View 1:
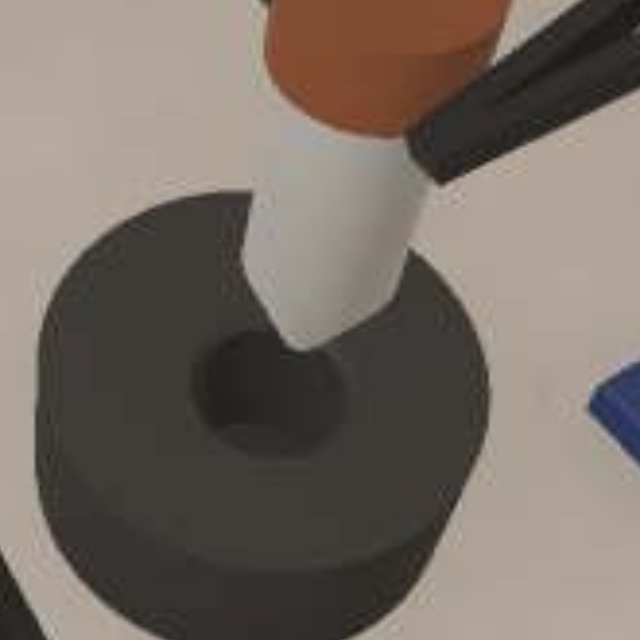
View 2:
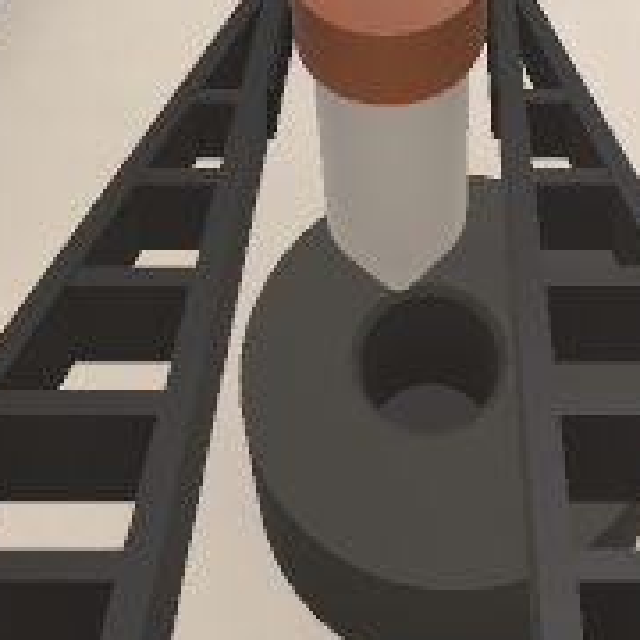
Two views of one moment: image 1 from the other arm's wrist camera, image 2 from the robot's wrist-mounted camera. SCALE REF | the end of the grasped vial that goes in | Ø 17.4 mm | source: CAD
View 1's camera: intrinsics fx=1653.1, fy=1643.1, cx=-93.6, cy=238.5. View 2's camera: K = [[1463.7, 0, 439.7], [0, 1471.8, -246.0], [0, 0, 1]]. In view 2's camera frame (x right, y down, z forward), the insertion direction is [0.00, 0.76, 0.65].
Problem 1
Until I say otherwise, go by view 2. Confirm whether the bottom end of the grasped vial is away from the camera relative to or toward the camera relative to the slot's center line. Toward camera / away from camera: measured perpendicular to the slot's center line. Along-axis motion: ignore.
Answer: Away

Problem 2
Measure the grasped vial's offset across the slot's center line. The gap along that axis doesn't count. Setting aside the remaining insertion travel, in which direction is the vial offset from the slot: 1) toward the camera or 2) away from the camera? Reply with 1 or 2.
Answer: 2

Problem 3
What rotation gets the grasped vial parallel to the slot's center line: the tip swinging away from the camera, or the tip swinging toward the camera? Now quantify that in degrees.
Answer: 0°
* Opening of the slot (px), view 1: [273, 386]
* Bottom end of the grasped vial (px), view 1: [301, 335]
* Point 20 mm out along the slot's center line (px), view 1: [293, 301]
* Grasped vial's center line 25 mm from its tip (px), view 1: [333, 212]
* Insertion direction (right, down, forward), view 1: [0.06, 0.58, 0.81]
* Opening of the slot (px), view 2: [428, 356]
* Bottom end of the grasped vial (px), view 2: [398, 275]
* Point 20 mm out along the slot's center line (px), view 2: [428, 279]
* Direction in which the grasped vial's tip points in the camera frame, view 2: [0.00, 0.76, 0.65]
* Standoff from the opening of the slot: 0.019 m
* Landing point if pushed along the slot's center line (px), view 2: [401, 347]
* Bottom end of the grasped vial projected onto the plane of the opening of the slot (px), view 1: [281, 412]

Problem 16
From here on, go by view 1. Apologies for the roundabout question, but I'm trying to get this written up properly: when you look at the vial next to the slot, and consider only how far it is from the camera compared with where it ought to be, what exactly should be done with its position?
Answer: Move it farther from the camera

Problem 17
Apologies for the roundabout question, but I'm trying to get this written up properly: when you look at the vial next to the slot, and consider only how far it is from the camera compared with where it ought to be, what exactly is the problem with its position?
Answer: It's too close to the camera
